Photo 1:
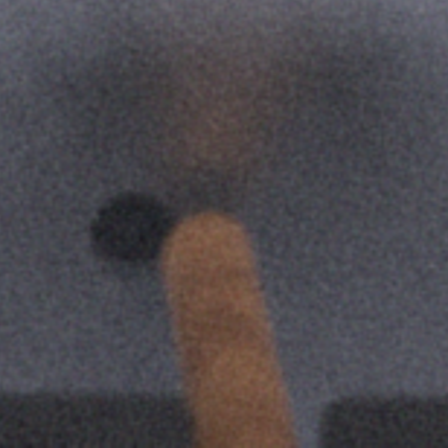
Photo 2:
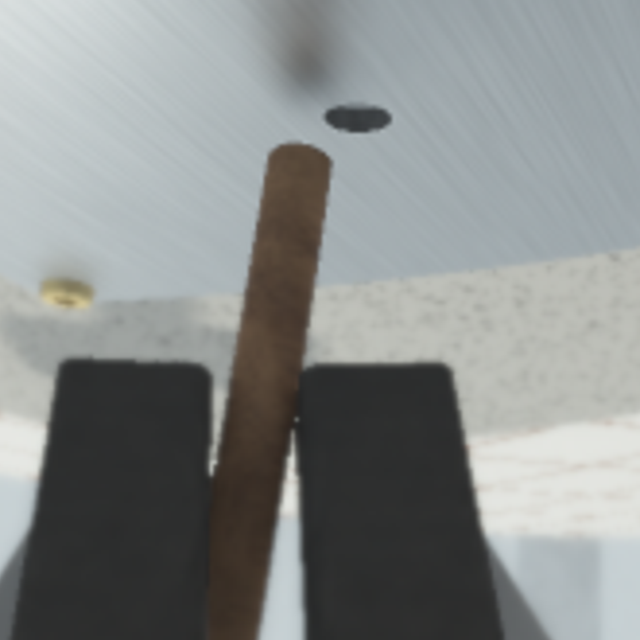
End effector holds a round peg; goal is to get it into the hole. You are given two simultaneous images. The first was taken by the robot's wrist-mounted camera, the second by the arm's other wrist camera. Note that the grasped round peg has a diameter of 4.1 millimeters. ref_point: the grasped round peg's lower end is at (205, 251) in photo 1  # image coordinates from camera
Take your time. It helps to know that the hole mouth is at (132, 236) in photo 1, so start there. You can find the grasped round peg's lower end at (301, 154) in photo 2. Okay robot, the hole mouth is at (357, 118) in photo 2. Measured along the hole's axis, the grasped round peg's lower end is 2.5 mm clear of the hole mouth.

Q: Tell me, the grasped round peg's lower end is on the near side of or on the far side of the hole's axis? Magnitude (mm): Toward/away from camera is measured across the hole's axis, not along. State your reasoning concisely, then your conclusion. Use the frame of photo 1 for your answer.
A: Photo 1: tip at (205, 251), hole at (132, 236)
Photo 2: tip at (301, 154), hole at (357, 118)
Let g be the gap along the axis, d the offset away from photo 1's camera, and s the offset to the right in photo 1
s ≈ 3.5 mm
In photo 1 it looks 0.6 mm out along the axis: 0.44 g + 0.9 d - 0.03 s = 0.6
In photo 2 it looks 2.4 mm out along the axis: 0.91 g - 0.42 d - 0.03 s = 2.4
Solving: g = 2.5 mm, d = -0.5 mm
Final answer: 0.5 mm to the near side

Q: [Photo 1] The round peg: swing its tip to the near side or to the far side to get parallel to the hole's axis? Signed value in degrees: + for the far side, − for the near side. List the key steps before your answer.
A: Tip at (205, 251)
10 mm back along its center line: (229, 369)
If it were straight, that would be at (208, 363)
The difference has a component of 7.6 px to the far side
At about 22.54 px/mm, that's 7.6 / 22.54 = 0.3 mm
Its rear end leans asin(0.3 / 10) = 2° that way, so its tip points to the near side
Final answer: 2

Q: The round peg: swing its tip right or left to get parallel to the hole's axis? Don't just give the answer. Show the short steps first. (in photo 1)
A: Tip at (205, 251)
10 mm back along its center line: (229, 369)
If it were straight, that would be at (208, 363)
The difference has a component of 20.9 px right
At about 23.47 px/mm, that's 20.9 / 23.47 = 0.9 mm
Its rear end leans asin(0.9 / 10) = 5° that way, so its tip points left
Final answer: right
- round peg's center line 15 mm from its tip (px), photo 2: (265, 382)
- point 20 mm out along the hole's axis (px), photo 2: (346, 428)
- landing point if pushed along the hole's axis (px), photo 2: (303, 118)
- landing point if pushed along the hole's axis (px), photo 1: (205, 226)
